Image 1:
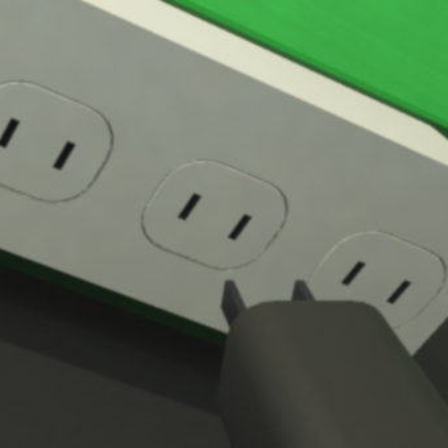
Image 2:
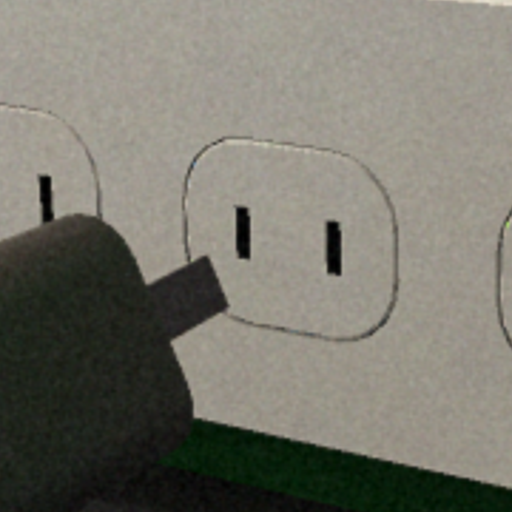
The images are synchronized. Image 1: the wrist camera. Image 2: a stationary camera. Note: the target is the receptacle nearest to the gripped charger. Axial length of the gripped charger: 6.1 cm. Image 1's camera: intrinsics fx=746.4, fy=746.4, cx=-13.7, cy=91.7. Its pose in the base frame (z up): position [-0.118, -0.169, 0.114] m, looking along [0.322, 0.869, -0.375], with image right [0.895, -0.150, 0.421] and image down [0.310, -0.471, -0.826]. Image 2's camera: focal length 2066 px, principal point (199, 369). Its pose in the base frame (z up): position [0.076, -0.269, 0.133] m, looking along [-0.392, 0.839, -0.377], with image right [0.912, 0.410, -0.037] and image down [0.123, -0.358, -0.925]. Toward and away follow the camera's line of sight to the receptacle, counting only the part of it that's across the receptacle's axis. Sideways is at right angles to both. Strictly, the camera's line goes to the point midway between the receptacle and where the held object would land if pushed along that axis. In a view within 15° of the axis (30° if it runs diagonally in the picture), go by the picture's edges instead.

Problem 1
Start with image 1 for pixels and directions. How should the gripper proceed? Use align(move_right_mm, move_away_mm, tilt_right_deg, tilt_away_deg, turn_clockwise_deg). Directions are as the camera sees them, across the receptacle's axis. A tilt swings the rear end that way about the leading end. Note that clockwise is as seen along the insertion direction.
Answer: align(-1.3, 0.4, 0, 1, 25)
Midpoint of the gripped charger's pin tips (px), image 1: (261, 292)
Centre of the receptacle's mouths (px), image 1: (214, 217)
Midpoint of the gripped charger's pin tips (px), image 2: (173, 295)
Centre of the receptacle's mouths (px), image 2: (287, 240)
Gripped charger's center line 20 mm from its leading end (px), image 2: (64, 354)
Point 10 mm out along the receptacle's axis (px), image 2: (244, 264)
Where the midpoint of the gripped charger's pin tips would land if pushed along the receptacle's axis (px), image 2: (290, 230)
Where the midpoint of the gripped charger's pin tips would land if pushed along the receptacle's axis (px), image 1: (219, 213)
